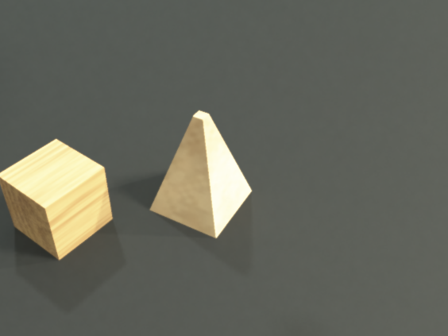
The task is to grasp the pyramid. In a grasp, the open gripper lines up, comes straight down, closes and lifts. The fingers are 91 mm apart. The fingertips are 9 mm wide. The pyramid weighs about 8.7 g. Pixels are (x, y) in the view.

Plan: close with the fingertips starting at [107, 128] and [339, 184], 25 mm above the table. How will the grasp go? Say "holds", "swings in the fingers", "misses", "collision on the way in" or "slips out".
holds
